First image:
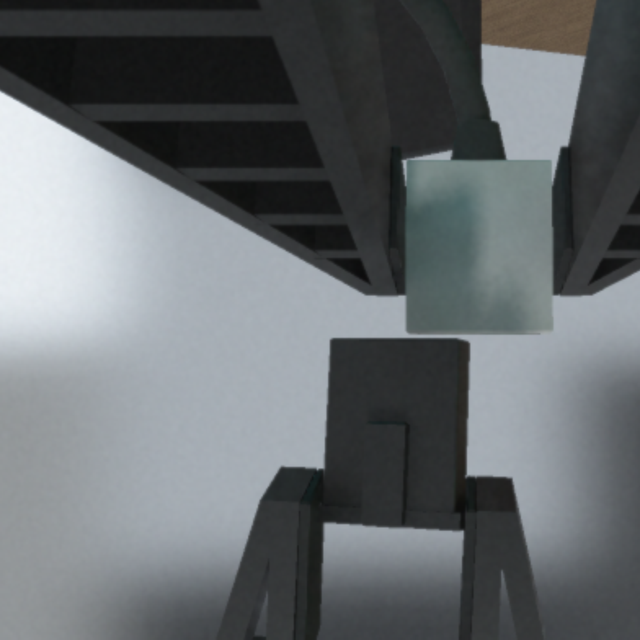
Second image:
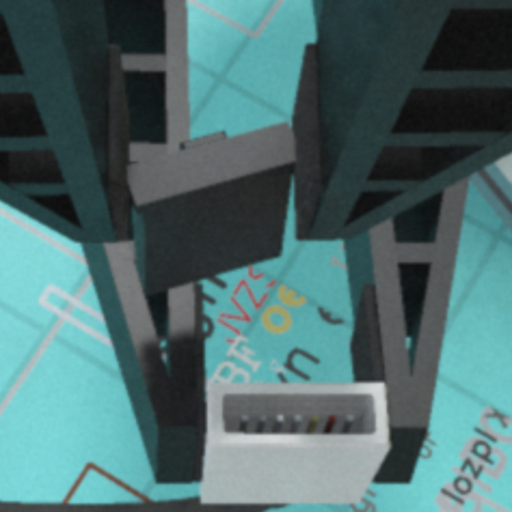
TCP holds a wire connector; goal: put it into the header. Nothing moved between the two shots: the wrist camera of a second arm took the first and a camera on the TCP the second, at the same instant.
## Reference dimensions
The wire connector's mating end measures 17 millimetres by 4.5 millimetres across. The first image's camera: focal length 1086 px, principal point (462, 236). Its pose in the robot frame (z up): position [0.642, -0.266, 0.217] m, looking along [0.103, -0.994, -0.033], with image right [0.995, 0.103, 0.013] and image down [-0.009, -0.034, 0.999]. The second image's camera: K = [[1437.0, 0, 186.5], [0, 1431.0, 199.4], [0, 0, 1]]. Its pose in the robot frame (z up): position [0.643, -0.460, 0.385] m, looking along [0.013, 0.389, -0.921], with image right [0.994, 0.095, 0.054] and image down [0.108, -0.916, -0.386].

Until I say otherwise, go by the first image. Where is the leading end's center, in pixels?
(399, 339)

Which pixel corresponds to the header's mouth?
(478, 334)

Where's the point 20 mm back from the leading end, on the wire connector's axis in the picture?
(393, 506)

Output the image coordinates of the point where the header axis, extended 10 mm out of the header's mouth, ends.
(479, 406)

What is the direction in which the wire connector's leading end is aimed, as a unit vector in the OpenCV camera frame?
[0.03, -0.99, 0.17]

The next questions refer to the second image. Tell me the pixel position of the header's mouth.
(299, 413)

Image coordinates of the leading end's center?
(208, 261)

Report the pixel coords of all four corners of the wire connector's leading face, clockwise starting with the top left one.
(134, 265), (269, 226), (282, 257), (146, 297)

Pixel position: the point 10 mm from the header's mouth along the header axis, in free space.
(309, 383)

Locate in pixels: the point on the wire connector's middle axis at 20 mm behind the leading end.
(213, 173)

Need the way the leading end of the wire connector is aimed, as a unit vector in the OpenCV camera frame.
[-0.01, 0.51, 0.86]

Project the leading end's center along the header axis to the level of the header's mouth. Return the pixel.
(208, 264)

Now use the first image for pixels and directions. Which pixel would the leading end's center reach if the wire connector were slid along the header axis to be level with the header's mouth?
(399, 331)

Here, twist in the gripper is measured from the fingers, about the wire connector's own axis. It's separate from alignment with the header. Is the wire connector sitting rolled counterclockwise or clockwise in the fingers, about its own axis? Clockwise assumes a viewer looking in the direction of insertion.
counterclockwise

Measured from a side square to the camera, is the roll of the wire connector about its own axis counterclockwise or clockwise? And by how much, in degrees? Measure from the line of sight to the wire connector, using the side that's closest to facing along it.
counterclockwise, 21°

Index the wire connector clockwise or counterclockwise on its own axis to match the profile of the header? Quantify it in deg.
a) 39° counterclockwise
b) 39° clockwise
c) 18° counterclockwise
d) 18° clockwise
d

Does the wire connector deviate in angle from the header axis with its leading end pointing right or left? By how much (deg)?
right, 2°

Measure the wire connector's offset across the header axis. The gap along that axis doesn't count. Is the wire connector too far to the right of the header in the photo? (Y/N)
N

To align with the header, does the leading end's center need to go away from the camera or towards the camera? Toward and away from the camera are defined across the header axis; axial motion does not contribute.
away

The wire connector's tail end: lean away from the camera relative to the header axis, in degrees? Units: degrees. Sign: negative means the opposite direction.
-3

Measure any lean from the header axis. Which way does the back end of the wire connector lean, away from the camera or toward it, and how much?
Toward the camera, 3 degrees.
